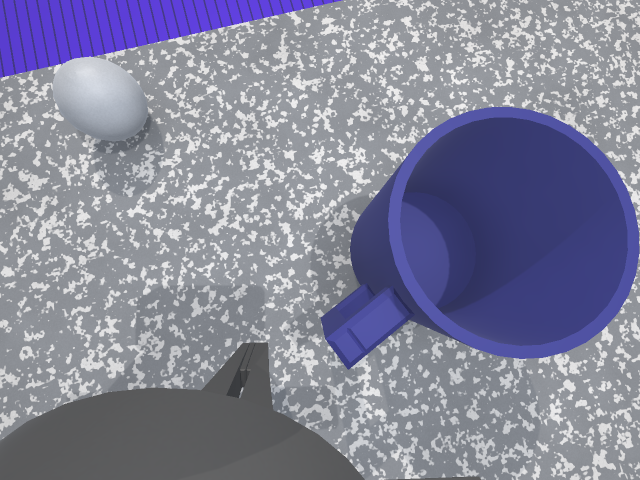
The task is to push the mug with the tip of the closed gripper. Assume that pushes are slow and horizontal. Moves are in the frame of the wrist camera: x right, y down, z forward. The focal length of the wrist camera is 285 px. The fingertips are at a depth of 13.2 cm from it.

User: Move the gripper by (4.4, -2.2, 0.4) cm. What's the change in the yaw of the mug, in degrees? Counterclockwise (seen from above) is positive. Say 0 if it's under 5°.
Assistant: 0

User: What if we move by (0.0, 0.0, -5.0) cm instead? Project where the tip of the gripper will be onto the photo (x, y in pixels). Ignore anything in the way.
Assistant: (216, 417)

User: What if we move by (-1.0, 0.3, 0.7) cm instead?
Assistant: (238, 349)

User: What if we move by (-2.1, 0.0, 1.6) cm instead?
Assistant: (223, 338)

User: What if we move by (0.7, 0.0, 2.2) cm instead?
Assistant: (278, 334)
